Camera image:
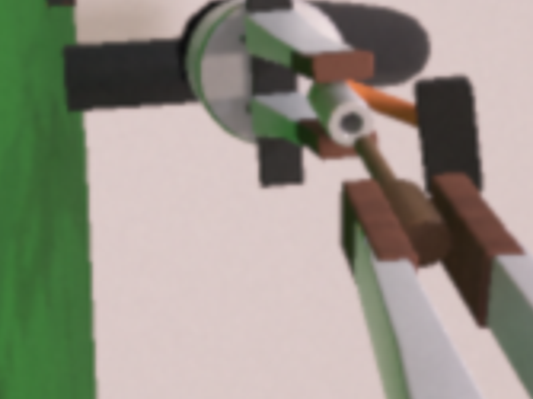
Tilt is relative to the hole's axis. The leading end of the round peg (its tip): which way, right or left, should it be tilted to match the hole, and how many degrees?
Left, 4°
